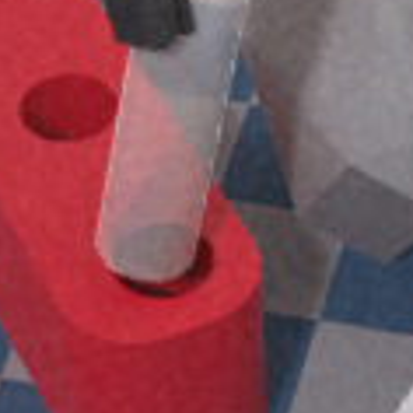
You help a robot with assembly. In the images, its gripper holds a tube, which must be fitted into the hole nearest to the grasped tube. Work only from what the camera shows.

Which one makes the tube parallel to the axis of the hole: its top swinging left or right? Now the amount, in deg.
Left, 13 deg

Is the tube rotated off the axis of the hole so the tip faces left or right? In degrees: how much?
Left, 13 deg

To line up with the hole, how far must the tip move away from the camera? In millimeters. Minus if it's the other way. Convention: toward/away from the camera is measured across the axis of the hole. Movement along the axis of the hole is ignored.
1.0

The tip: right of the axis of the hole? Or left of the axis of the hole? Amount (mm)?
Left, 2.8 mm

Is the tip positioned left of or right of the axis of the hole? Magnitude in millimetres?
Left, 2.8 mm

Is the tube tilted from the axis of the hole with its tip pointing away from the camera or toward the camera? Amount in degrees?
Toward, 8 deg
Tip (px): (143, 253)
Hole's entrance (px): (163, 260)
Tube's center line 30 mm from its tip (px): (177, 79)
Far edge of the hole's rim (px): (160, 223)
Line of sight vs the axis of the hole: 44 deg
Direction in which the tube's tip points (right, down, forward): [-0.21, 0.71, 0.68]
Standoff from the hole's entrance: 2.7 mm
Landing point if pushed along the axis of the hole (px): (144, 267)
